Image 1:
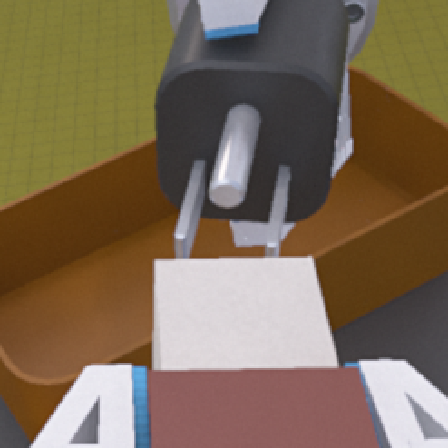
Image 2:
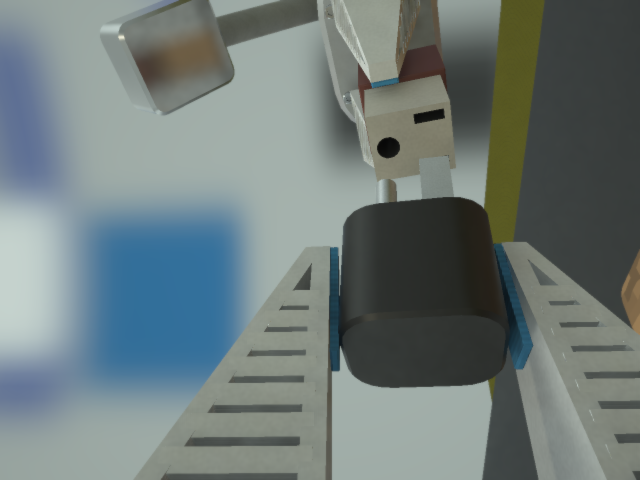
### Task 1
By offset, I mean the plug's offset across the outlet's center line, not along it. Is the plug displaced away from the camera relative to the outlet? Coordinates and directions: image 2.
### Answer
Yes
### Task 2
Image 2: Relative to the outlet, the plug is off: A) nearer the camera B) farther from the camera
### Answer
B
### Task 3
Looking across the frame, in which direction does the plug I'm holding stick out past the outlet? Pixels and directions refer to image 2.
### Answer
To the left.
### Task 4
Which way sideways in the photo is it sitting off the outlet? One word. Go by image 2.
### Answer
left
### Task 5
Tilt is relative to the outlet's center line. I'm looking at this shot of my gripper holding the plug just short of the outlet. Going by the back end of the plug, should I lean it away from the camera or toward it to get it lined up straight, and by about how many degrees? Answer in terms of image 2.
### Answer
Toward the camera, 13°
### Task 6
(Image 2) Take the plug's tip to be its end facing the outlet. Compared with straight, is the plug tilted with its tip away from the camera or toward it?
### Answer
It's tilted with its tip toward the camera.
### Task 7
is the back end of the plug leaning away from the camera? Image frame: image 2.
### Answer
yes
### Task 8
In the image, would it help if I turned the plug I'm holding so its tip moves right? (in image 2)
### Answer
No
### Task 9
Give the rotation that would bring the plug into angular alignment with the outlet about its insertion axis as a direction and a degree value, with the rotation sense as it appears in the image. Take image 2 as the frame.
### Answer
anticlockwise 3 deg
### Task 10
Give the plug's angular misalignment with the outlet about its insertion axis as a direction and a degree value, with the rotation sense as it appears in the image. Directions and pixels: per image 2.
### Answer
clockwise 3 deg
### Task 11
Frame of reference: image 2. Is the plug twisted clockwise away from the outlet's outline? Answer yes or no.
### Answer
Yes
